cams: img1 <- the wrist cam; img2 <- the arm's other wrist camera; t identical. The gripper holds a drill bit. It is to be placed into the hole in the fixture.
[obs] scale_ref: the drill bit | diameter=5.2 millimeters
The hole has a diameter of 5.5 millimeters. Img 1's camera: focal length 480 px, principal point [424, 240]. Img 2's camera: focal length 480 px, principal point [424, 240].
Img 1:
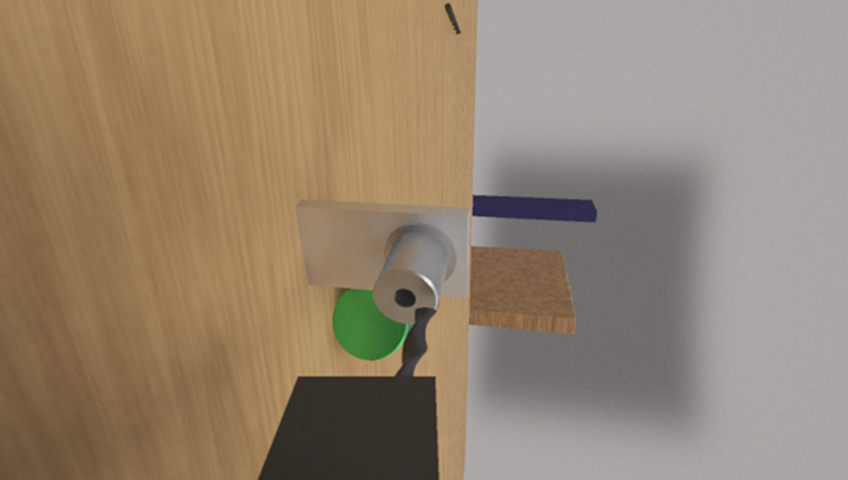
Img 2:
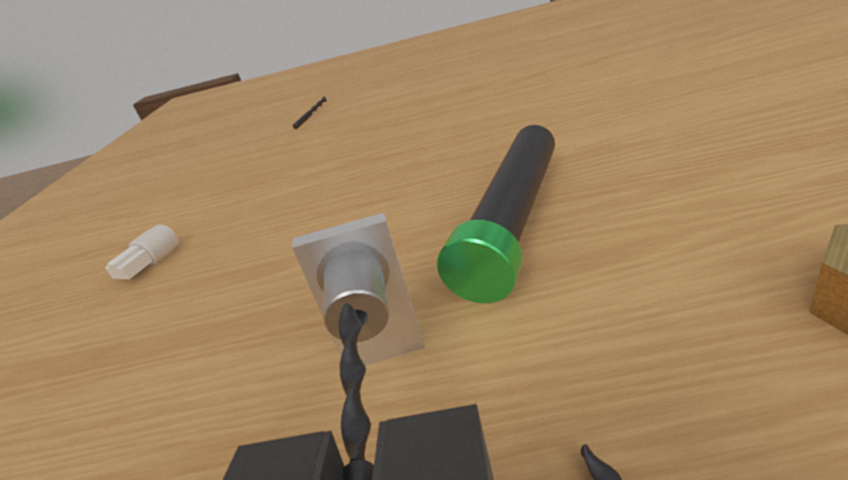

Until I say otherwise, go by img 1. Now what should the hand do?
Move the drill bit 5.5 mm left and 1.8 mm away from the camera. Then push it straight in.
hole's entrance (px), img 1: [404, 298]
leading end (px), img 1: [425, 311]
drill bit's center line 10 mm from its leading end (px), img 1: [417, 340]
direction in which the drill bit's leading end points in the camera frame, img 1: [0.18, -0.48, 0.86]
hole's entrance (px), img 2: [356, 318]
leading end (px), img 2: [349, 311]
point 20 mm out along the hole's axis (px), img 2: [361, 380]
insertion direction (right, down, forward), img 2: [-0.17, -0.49, 0.85]
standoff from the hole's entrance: 4.4 mm
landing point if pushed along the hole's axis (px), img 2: [349, 299]
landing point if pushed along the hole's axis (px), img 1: [429, 299]

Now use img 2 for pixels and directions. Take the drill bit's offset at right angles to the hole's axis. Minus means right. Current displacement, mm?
1.5 mm

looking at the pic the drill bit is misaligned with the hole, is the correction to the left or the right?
to the right
